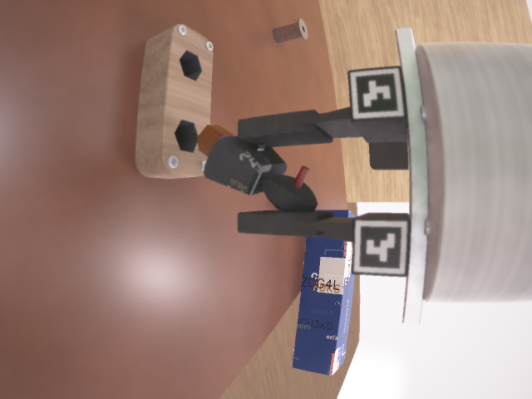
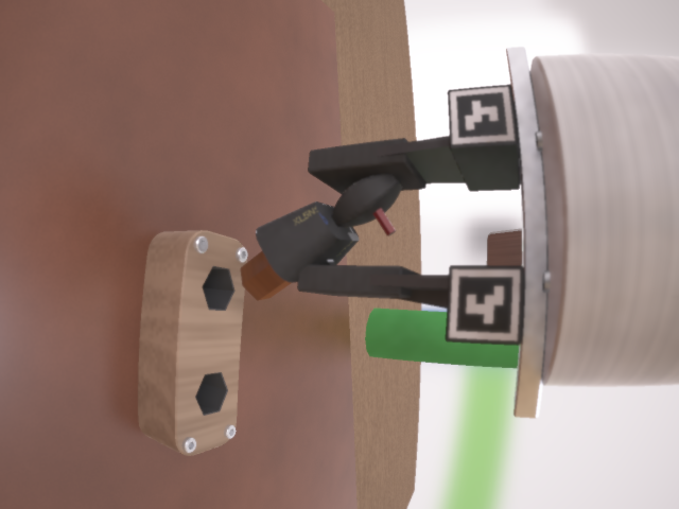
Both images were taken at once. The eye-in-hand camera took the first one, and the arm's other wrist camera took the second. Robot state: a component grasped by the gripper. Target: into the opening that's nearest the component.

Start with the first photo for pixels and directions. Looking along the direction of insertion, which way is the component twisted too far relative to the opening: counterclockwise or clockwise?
counterclockwise
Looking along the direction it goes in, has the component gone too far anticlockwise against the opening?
Yes
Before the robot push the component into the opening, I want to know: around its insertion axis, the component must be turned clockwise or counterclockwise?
Clockwise
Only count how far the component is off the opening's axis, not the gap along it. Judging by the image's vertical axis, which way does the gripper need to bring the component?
Up
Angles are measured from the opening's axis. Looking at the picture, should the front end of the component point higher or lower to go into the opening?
lower
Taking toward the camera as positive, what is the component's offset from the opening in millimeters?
2 mm
